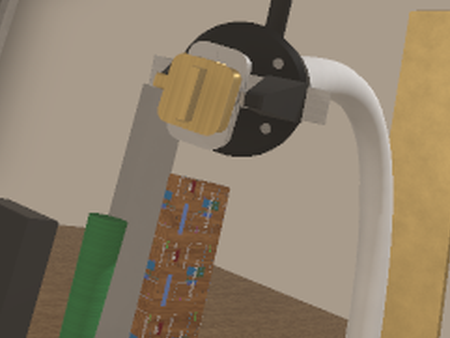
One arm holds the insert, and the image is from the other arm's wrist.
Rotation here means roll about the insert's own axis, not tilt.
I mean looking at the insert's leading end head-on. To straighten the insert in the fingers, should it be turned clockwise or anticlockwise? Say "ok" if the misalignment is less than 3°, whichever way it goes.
anticlockwise
